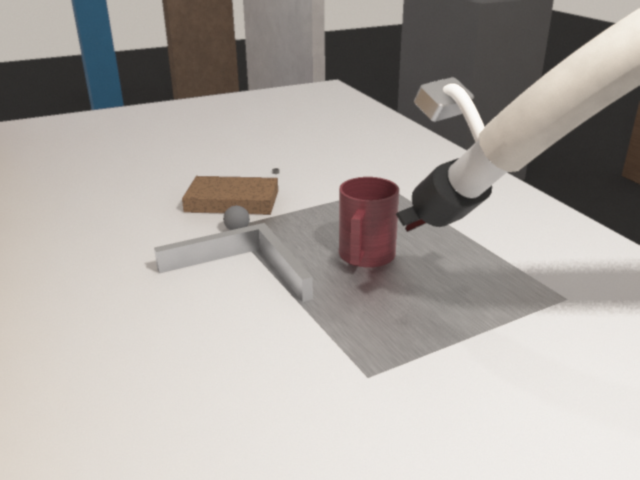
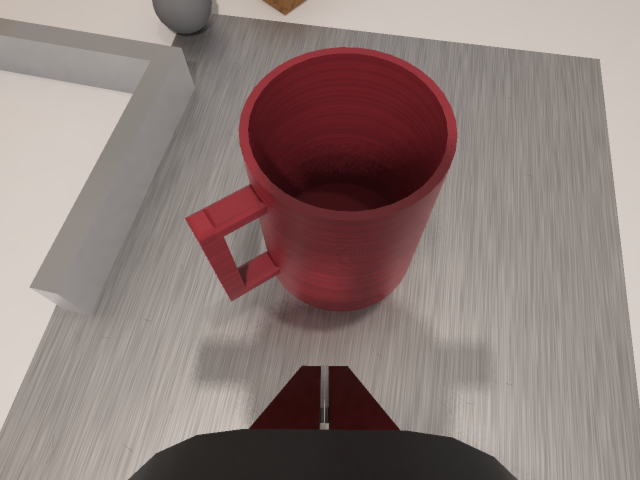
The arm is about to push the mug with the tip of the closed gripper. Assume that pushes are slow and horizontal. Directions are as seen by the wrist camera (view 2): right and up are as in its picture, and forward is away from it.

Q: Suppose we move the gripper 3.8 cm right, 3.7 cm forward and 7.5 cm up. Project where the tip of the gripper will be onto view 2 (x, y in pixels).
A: (414, 166)

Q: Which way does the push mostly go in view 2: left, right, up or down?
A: up

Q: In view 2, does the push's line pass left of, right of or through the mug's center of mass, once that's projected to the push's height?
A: Right of it

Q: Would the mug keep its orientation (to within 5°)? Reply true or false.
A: false
